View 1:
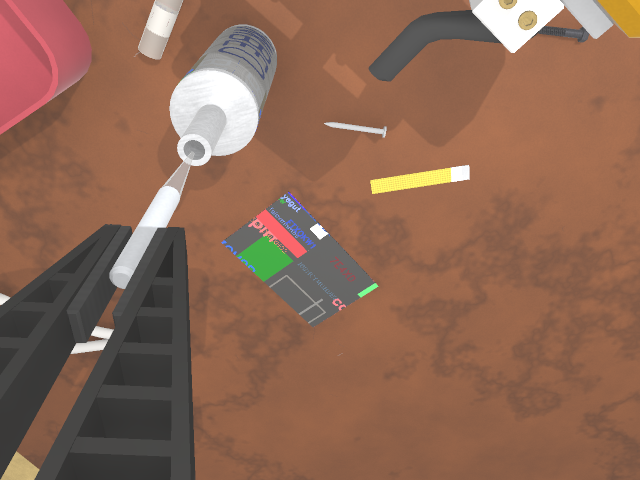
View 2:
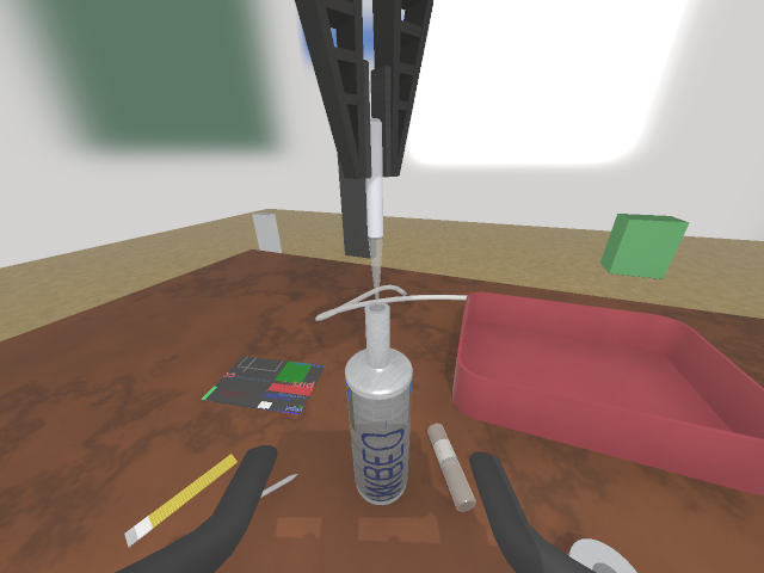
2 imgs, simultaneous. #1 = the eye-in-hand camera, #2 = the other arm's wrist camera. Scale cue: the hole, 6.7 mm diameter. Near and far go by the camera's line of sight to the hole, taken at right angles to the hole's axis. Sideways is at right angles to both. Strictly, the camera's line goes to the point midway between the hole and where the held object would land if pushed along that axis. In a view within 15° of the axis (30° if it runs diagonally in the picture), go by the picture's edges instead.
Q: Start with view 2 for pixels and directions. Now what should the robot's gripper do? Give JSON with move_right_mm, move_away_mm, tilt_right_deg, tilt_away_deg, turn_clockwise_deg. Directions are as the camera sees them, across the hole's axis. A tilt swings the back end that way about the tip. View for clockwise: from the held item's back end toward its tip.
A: {"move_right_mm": 0.0, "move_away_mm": 0.0, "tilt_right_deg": 0, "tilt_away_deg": 0, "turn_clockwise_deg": 0}
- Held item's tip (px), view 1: (192, 153)
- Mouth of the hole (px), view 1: (194, 150)
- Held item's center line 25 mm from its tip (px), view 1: (172, 189)
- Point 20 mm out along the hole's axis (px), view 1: (179, 177)
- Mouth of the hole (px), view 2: (377, 307)
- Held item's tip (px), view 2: (377, 303)
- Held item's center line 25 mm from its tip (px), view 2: (375, 245)
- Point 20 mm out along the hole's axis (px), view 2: (376, 263)
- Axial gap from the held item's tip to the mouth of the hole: 2.3 mm
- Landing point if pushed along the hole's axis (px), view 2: (377, 307)
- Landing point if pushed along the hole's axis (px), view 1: (194, 150)
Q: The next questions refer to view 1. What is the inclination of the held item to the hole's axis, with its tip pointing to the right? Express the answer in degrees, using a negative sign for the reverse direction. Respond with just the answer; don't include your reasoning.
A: 0
